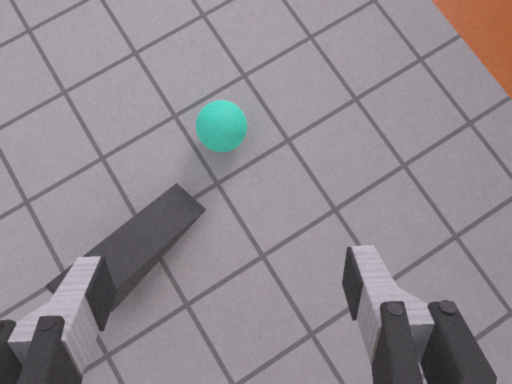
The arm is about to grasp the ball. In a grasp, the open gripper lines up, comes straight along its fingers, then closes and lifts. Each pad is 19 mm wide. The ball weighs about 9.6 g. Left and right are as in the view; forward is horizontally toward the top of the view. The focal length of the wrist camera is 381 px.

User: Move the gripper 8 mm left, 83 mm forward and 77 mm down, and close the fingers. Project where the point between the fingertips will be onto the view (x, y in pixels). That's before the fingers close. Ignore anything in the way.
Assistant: [224, 128]

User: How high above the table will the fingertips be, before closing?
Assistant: 18 mm

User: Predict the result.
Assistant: It's held firmly, and lifts cleanly.

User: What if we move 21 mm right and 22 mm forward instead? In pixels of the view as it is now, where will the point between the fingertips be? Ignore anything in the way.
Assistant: [285, 211]

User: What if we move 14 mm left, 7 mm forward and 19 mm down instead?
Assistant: [198, 252]
